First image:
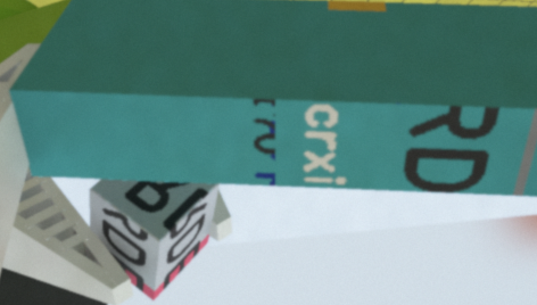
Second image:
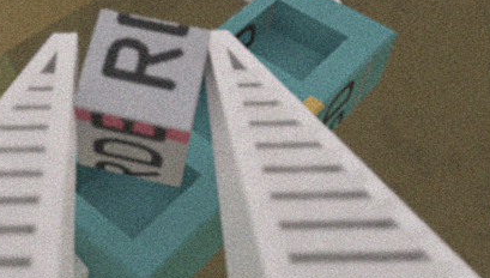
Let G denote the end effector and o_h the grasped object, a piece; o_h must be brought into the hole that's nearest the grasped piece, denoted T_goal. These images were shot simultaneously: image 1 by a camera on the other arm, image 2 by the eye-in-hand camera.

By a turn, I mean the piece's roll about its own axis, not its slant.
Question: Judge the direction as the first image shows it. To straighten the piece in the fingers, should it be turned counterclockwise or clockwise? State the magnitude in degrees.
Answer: clockwise, 15 deg
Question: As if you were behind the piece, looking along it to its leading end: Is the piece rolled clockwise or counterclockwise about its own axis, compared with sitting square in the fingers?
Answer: clockwise
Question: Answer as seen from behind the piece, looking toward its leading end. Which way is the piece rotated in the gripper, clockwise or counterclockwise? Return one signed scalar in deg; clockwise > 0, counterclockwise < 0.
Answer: +15
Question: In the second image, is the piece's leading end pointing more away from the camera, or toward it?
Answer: away
